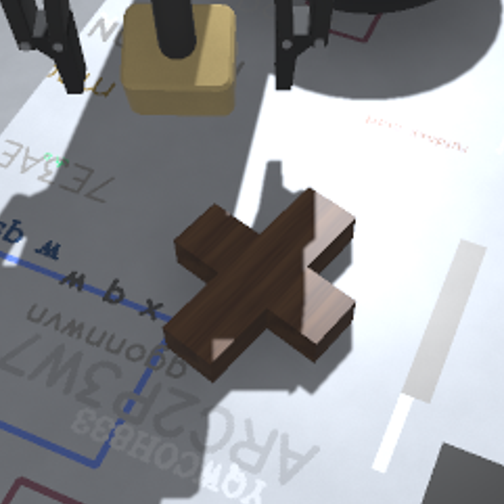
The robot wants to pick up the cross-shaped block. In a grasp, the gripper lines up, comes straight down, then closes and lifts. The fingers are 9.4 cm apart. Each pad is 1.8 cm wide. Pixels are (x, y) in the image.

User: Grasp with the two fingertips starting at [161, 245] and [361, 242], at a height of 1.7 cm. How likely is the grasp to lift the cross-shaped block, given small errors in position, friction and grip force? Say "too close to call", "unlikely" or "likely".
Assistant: too close to call
